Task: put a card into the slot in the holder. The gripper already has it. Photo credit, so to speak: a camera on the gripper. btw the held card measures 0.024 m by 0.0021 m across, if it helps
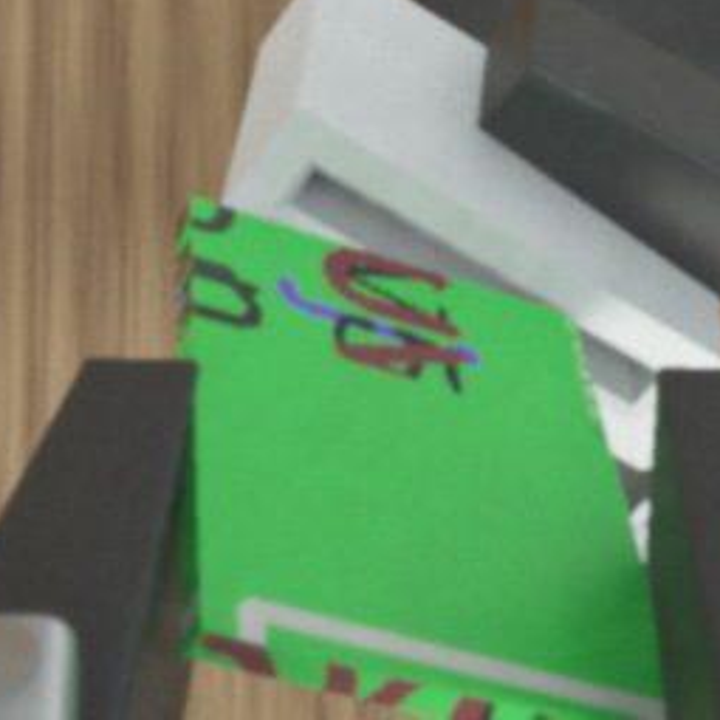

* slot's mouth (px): (477,296)
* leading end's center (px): (380,269)
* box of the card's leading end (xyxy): [175, 192, 573, 340]
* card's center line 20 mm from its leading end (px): (418,514)
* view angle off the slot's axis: 31 deg
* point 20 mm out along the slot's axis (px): (473,503)
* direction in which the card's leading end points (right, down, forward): [-0.12, -0.49, 0.86]
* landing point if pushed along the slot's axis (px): (383,241)
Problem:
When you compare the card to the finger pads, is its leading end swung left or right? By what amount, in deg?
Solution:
7 deg left
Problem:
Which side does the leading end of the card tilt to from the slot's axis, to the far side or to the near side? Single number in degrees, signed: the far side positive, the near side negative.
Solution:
-6
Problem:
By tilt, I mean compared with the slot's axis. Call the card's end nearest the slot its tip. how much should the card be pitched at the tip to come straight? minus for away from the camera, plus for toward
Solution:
-6°
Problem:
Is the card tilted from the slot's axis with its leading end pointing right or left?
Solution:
left
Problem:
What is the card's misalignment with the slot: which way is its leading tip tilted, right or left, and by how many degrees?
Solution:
Left, 9 degrees
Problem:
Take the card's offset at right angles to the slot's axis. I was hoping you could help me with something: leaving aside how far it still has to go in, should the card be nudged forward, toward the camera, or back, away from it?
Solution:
back
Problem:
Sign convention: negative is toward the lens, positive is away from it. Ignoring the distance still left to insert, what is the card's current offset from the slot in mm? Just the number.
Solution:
-3.3
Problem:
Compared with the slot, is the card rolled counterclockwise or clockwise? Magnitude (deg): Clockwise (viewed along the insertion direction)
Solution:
8 deg counterclockwise
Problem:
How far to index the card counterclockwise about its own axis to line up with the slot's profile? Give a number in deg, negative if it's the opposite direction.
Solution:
-8
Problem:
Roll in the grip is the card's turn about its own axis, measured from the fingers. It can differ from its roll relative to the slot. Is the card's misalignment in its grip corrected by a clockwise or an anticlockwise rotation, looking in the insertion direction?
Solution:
Anticlockwise
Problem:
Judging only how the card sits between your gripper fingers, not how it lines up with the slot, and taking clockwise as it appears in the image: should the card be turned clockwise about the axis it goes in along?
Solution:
No
